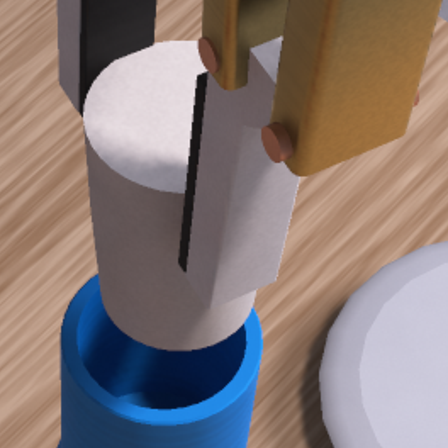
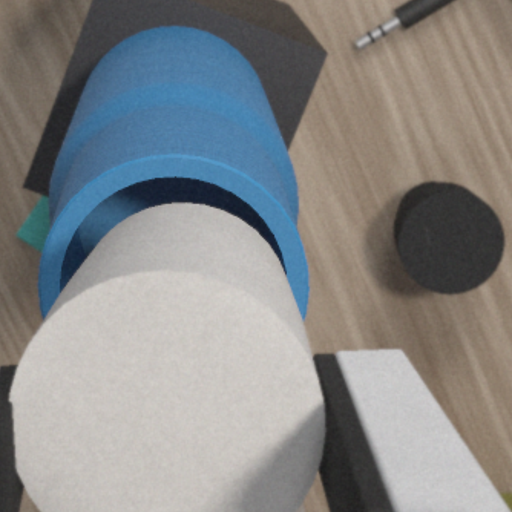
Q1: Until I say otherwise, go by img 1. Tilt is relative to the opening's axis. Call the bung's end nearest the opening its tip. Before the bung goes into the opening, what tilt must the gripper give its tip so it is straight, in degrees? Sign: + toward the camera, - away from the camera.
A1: -2°
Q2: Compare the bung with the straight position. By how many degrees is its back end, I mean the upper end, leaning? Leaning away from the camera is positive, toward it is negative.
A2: +2°
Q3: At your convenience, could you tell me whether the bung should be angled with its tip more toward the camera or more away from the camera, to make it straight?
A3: Away
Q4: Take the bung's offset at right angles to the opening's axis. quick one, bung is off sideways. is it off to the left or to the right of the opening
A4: to the right
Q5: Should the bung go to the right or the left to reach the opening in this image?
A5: The left
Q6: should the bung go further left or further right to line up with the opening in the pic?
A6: further left
